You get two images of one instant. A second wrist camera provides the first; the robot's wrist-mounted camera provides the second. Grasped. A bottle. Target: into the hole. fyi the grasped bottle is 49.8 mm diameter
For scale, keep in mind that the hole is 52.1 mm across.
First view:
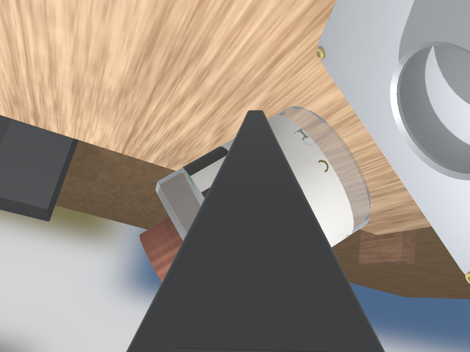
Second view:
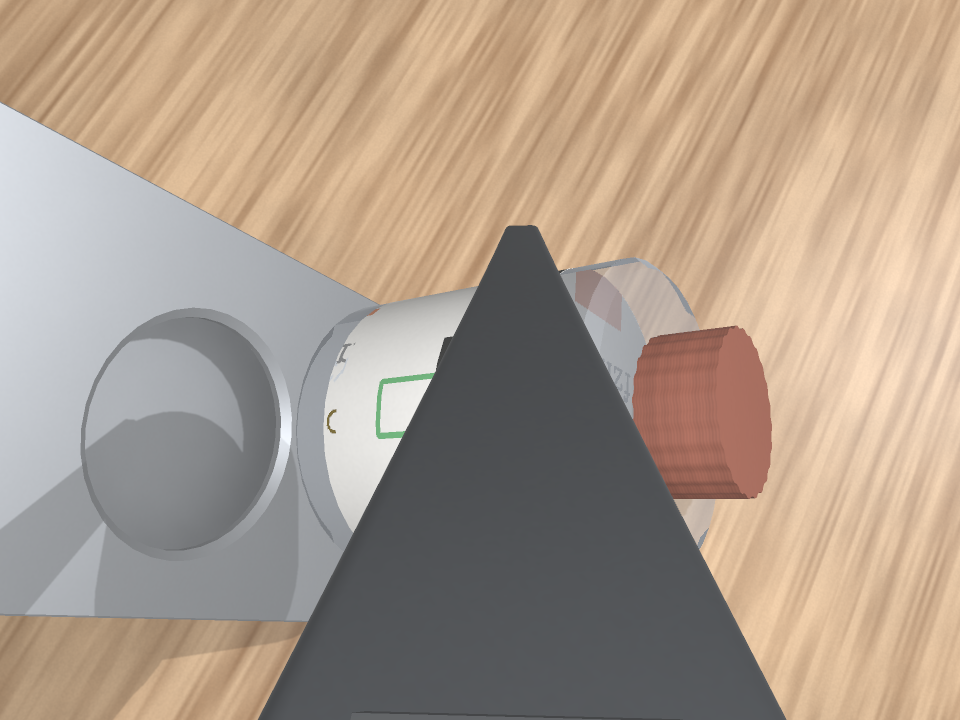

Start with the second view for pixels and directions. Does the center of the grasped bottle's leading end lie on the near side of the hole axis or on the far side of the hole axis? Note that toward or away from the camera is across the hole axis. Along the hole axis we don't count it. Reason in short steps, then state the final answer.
The second view: leading end at (387, 434), hole at (199, 432)
The first view: leading end at (326, 165), hole at (443, 114)
Let g be the gap along the axis, d the offset away from the second view's camera, and s the offset downward in the second view
s ≈ -2.3 mm
In the second view it looks 34.2 mm out along the axis: 0.62 g + 0.78 d + 0.01 s = 34.2
In the first view it looks -2.1 mm across the axis (down is positive): -0.95 d - 0.32 s = -2.1
Solving: g = 51.4 mm, d = 3.0 mm
So: Far side

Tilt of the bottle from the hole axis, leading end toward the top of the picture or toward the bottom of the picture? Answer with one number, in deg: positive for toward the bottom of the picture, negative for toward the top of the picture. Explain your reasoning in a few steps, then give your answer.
Leading end at (387, 434)
50 mm back along its center line: (624, 419)
If it were straight, that would be at (631, 450)
The difference has a component of 30.6 px toward the top of the picture
At about 6.33 px/mm, that's 30.6 / 6.33 = 4.8 mm
Its back end leans asin(4.8 / 50) = 6° that way, so its leading end points toward the bottom of the picture
So: 6

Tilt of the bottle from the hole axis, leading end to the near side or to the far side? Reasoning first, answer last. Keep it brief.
If it were straight, the bottle would be seen about 51° from end-on
It's seen about 48° from end-on
Its back end leans 51 - 48 = 3° to the near side, so its leading end points to the far side
So: Far side
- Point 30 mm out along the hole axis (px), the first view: (380, 144)
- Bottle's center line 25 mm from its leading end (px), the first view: (269, 199)
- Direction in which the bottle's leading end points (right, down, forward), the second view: [-0.81, 0.11, 0.57]
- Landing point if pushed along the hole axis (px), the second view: (211, 423)
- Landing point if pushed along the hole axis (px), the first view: (435, 112)
